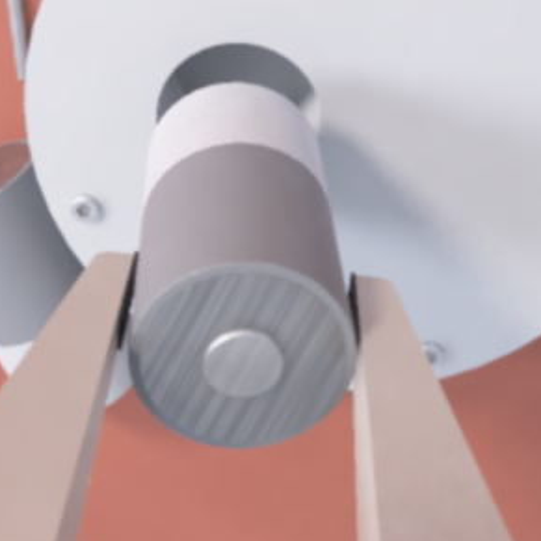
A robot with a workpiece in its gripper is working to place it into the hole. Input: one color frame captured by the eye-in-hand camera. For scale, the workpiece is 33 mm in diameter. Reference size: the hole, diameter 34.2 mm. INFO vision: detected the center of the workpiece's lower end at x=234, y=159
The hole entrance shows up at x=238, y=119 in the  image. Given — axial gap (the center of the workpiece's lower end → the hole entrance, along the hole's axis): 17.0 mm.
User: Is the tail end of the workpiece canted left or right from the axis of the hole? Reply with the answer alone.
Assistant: right
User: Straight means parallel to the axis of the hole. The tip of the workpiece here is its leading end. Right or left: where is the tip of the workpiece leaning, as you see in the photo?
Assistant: left
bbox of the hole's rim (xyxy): [156, 42, 320, 191]
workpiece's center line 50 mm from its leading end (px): x=241, y=314
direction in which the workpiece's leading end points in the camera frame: [-0.06, -0.39, 0.92]
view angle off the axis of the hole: 26 degrees
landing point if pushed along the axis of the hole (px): x=238, y=121
